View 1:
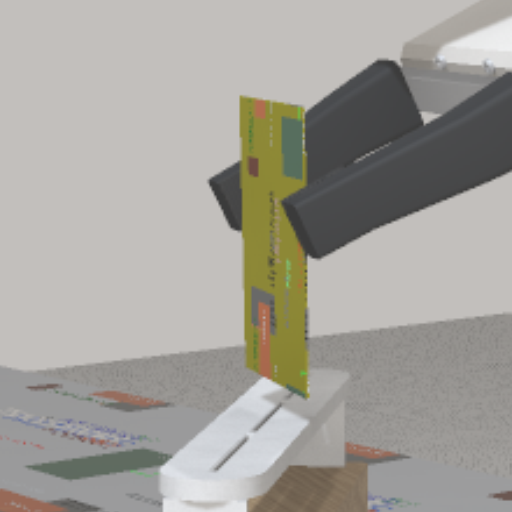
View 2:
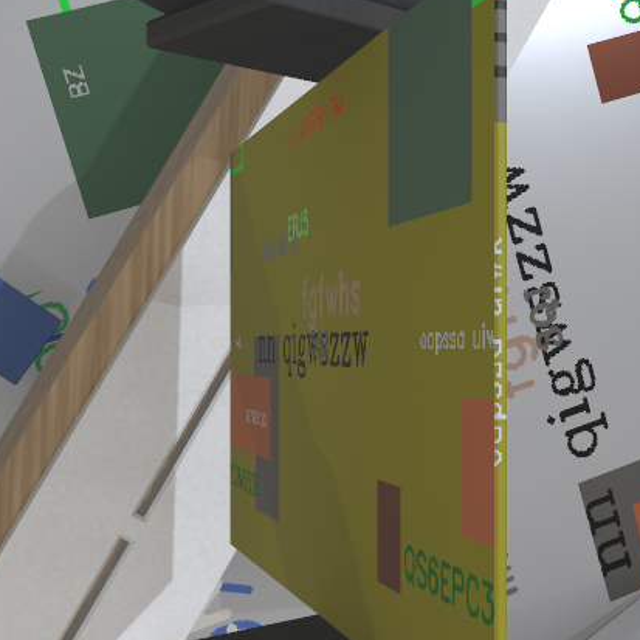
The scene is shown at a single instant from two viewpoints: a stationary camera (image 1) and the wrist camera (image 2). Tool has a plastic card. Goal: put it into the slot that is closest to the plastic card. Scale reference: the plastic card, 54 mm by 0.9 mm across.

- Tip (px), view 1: [276, 382]
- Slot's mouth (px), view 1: [268, 415]
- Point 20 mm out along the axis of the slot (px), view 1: [267, 351]
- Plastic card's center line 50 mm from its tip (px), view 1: [273, 221]
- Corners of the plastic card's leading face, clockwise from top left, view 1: [247, 368], [249, 367], [307, 398], [304, 399]
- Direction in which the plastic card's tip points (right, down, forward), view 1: [0.03, 0.97, 0.25]
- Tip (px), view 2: [232, 348]
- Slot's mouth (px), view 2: [234, 353]
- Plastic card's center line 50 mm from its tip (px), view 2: [340, 348]
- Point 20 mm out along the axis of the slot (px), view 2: [262, 360]
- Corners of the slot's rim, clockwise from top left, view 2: [319, 199], [326, 204], [147, 512], [139, 508]
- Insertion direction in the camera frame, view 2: [-0.27, -0.04, 0.96]
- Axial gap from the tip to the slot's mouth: 1.02 cm
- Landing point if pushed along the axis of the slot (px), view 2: [220, 345]
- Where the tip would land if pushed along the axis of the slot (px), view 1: [276, 415]

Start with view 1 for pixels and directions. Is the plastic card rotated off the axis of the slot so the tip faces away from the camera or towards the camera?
Away

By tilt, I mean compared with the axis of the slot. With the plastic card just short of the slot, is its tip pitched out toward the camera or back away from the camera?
Back away from the camera

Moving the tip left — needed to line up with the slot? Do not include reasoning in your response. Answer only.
Yes

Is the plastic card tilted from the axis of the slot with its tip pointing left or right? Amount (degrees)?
Right, 1°

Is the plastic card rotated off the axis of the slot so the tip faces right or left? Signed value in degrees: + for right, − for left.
+1

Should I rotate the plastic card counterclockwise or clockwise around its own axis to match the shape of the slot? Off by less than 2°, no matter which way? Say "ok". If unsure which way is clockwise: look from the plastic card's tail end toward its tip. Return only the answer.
Clockwise

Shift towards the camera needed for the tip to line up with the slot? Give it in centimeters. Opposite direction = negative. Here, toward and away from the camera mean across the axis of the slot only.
-0.04

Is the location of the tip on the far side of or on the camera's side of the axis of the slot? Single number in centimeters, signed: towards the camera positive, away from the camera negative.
+0.04
